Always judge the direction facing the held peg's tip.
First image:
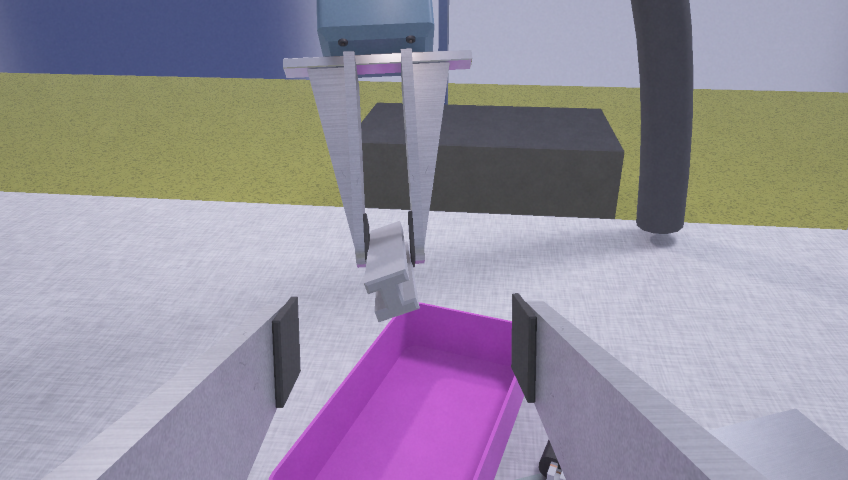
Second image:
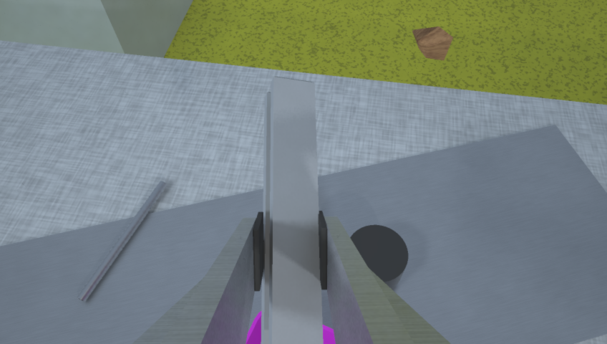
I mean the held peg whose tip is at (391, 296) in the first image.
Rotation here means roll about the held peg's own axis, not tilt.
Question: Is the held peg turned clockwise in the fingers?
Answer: no
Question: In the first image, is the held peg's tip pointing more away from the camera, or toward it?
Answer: toward
